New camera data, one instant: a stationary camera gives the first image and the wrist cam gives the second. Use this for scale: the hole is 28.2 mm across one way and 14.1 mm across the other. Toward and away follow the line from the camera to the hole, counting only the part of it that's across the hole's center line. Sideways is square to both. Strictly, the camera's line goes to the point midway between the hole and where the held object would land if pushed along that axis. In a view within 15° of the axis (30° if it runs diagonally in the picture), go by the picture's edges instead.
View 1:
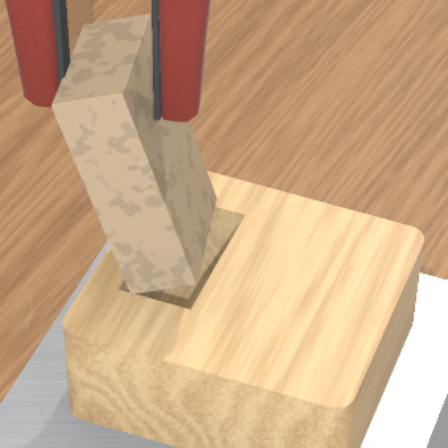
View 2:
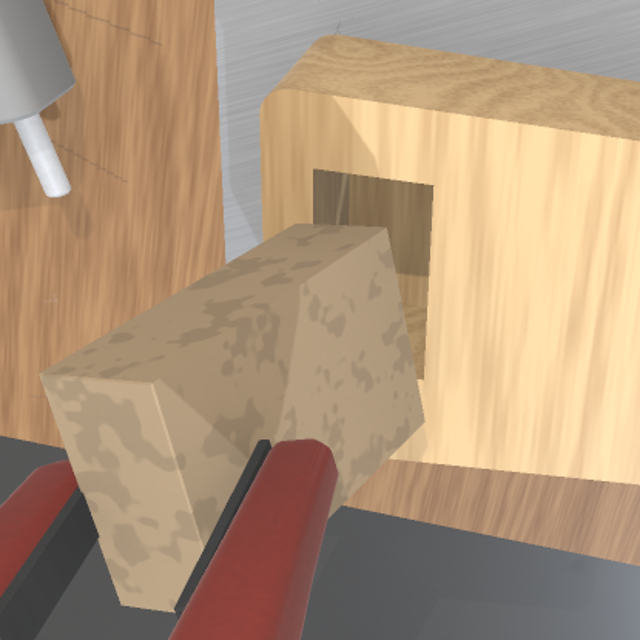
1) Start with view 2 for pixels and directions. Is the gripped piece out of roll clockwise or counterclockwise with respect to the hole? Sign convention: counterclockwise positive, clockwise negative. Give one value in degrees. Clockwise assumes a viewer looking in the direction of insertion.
14
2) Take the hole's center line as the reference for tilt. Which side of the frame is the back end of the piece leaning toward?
Left
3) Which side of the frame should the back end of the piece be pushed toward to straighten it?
Right
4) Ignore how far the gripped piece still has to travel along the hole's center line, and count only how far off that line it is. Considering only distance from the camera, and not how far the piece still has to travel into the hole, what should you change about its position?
Move it closer to the camera
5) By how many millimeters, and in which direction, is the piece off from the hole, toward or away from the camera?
4 mm away from the camera
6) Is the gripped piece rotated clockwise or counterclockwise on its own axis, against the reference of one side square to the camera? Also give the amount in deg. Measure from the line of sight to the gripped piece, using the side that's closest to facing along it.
35 deg clockwise
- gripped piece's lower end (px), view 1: x=175, y=245
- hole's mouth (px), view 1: x=183, y=250
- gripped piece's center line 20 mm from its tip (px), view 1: x=140, y=157
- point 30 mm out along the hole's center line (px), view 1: x=182, y=125
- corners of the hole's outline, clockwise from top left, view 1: x=176, y=196, x=244, y=214, x=190, y=309, x=118, y=289
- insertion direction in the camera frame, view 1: [-0.12, 0.69, 0.72]
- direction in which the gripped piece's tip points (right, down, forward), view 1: [0.19, 0.74, 0.64]
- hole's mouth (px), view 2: x=371, y=279
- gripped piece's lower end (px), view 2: x=363, y=324
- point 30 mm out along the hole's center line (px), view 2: x=311, y=411
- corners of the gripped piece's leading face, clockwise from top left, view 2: x=296, y=222, x=387, y=226, x=426, y=420, x=341, y=413
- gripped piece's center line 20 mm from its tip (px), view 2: x=266, y=400
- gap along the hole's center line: 5 mm
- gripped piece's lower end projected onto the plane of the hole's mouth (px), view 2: x=371, y=306
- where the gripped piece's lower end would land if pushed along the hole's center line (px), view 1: x=175, y=264
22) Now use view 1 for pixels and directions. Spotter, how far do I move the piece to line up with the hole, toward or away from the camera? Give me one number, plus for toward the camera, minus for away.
-4 mm
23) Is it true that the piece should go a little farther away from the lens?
Yes
